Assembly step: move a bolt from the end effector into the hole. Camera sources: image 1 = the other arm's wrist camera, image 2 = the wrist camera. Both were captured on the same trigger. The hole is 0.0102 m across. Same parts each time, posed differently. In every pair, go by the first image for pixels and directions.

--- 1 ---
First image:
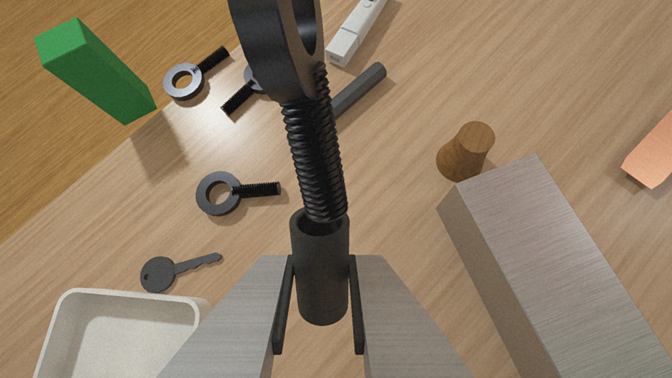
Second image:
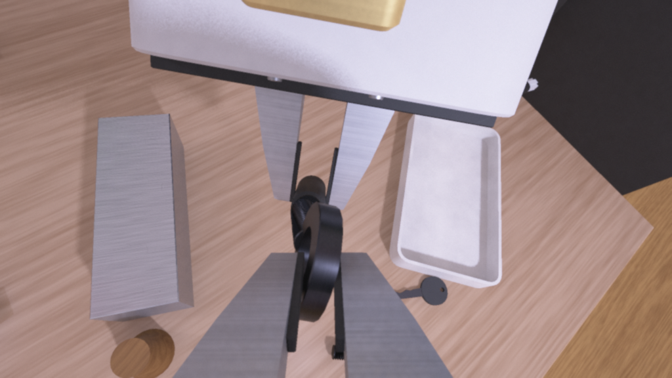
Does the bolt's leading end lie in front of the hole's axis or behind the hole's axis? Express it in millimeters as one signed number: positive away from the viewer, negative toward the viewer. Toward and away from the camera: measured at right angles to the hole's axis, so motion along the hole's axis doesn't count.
+0.2
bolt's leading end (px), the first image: x=327, y=210
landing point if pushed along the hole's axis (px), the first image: x=327, y=220

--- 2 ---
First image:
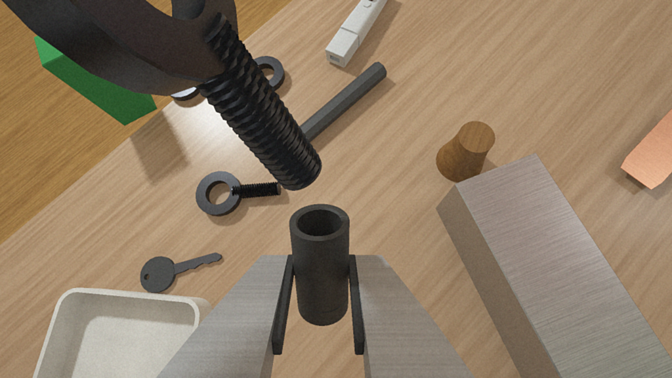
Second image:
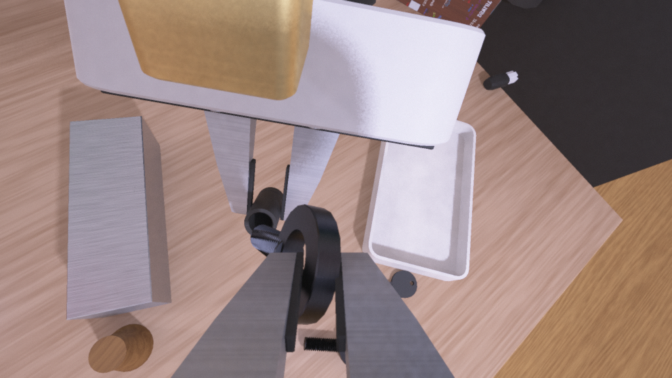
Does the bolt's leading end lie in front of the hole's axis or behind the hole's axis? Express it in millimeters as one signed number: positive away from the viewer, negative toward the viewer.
-0.9
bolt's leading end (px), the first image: x=301, y=172
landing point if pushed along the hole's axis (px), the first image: x=305, y=224

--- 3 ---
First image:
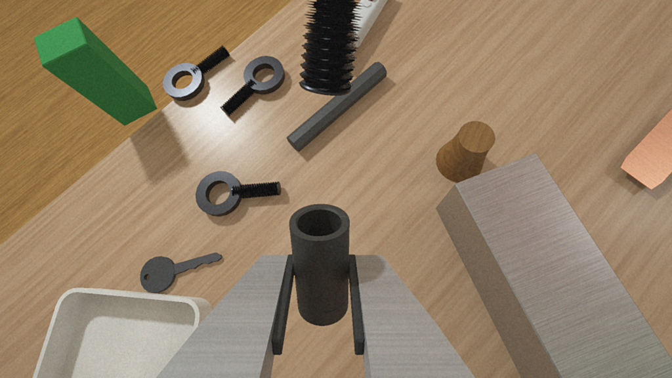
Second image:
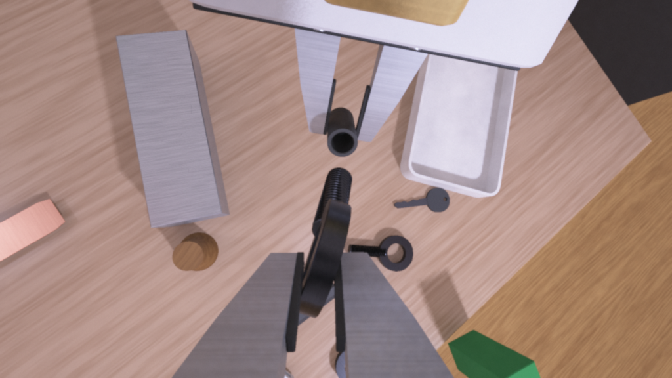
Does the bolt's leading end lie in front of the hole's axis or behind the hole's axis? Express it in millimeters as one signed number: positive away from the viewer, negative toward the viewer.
+1.0
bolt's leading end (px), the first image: x=325, y=88
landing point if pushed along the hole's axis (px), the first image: x=328, y=217

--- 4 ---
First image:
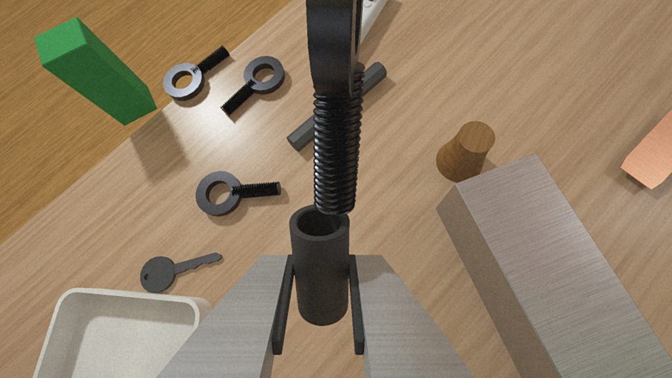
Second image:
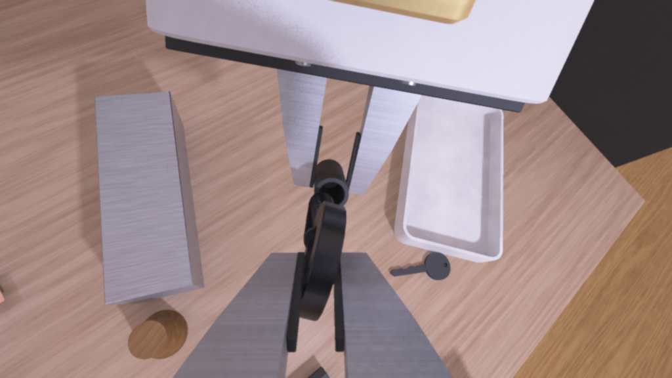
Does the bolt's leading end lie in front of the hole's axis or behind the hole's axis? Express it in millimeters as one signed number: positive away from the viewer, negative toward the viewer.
+3.3
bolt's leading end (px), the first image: x=334, y=204
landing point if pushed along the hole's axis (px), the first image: x=334, y=212

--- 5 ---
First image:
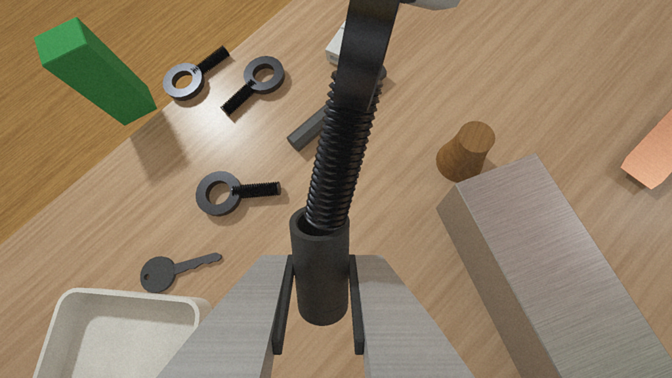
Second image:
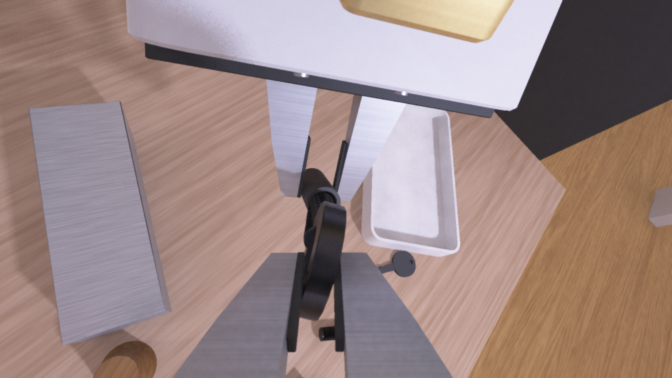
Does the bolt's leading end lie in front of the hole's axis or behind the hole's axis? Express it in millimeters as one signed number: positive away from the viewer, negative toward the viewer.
-0.5
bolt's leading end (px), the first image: x=325, y=218
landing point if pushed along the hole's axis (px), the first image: x=325, y=222
